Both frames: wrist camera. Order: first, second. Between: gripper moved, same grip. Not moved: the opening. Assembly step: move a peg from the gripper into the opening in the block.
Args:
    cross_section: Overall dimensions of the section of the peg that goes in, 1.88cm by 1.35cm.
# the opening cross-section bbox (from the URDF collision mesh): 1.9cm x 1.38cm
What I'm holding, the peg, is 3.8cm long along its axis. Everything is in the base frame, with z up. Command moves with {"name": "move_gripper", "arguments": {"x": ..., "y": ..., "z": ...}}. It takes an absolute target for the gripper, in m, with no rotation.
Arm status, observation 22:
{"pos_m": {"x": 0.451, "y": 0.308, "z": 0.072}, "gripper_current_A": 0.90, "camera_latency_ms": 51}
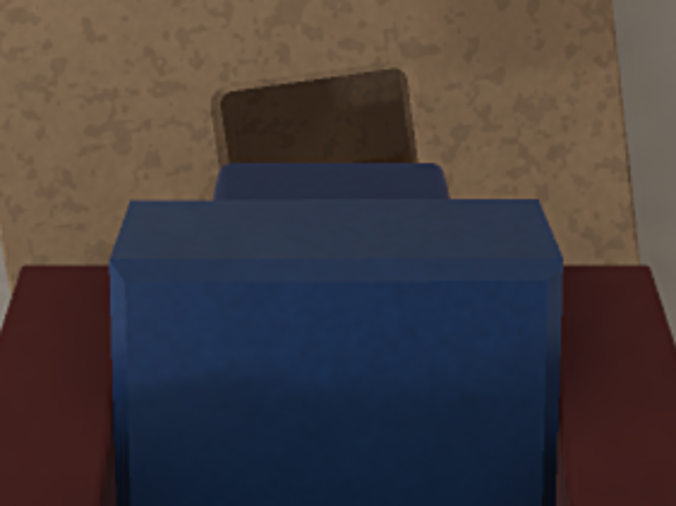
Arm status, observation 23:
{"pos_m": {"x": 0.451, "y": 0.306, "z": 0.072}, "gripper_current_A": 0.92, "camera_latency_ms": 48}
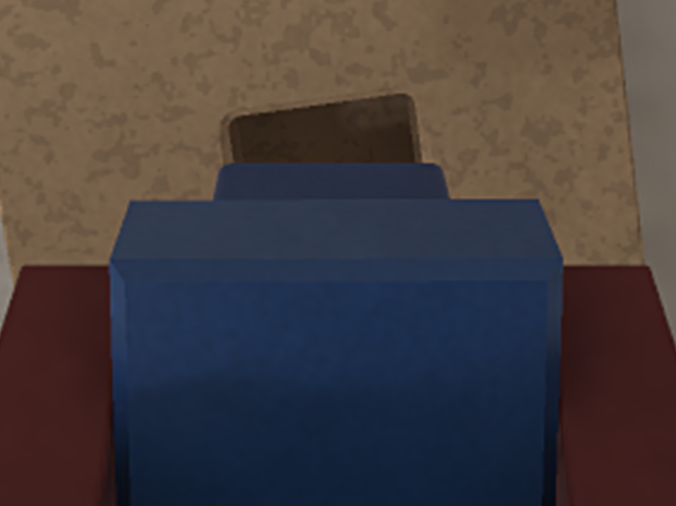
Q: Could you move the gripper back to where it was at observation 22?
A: {"name": "move_gripper", "arguments": {"x": 0.451, "y": 0.308, "z": 0.072}}

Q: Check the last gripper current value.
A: 0.92 A
